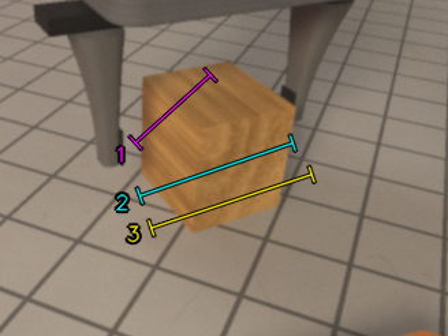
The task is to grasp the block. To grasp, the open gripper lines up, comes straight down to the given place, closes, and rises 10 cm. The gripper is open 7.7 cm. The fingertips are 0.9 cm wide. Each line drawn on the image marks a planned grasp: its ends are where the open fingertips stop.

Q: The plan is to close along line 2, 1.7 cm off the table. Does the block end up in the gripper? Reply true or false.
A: true
